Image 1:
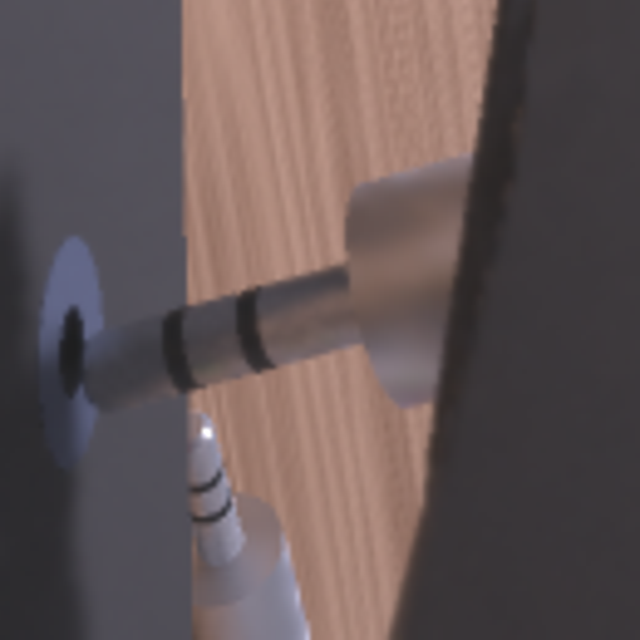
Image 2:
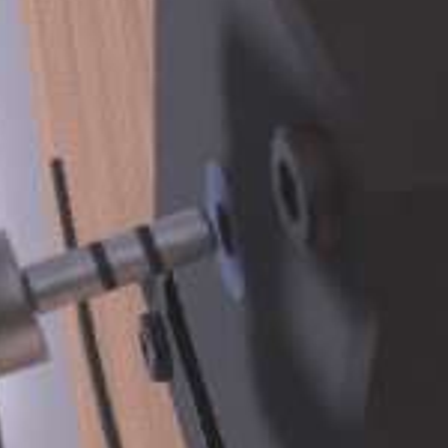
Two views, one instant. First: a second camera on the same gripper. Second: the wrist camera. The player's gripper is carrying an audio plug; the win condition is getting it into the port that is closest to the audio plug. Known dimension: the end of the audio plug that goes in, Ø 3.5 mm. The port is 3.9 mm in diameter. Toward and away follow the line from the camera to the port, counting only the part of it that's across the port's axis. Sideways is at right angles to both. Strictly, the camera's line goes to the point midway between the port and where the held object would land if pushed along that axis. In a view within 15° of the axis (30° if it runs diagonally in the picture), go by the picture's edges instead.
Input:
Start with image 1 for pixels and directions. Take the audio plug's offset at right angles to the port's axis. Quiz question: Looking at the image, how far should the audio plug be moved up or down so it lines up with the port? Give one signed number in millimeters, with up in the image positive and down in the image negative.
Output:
+1 mm
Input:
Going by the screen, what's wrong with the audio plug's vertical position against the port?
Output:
It's low
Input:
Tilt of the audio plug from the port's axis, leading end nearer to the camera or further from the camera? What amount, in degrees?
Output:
7° further
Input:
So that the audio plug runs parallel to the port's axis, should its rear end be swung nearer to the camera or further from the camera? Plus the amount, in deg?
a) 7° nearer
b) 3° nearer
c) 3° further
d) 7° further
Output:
d
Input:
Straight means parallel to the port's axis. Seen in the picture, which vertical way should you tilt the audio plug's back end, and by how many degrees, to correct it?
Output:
Down, 11°
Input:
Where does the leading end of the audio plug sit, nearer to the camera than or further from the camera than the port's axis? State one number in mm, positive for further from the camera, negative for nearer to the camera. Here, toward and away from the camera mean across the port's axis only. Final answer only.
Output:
0
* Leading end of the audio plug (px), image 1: [90, 376]
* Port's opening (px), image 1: [71, 351]
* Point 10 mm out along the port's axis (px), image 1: [289, 336]
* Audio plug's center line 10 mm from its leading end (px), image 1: [299, 317]
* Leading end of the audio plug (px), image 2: [212, 228]
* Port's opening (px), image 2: [224, 229]
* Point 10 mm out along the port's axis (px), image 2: [85, 246]
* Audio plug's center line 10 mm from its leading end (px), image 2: [79, 274]
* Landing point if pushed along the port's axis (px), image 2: [227, 226]
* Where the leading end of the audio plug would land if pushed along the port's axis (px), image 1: [67, 377]
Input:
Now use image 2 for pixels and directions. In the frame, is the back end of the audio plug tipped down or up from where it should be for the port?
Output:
down
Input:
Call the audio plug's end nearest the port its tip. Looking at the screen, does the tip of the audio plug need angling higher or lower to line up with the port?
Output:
Lower
